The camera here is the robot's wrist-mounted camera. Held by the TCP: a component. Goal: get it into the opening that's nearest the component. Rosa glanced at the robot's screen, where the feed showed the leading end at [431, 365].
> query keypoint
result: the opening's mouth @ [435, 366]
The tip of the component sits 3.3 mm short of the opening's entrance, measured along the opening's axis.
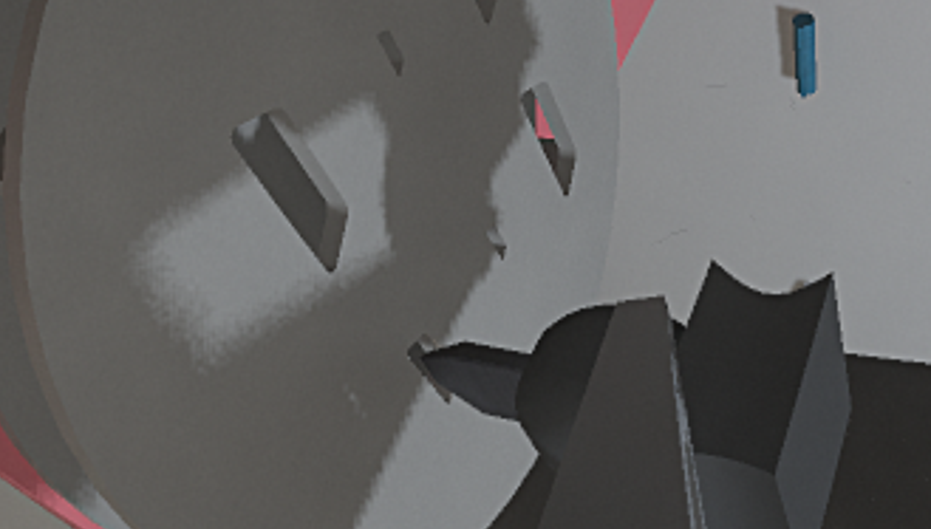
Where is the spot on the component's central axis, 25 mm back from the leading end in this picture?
[576, 395]
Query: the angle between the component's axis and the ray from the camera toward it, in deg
55.3
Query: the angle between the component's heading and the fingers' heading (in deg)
68.8
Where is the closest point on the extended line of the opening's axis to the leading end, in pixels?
[452, 370]
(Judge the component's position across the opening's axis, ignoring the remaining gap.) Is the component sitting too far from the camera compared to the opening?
No
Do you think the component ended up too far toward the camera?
Yes
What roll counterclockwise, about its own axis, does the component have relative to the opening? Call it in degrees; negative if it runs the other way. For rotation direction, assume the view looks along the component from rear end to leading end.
-4.4
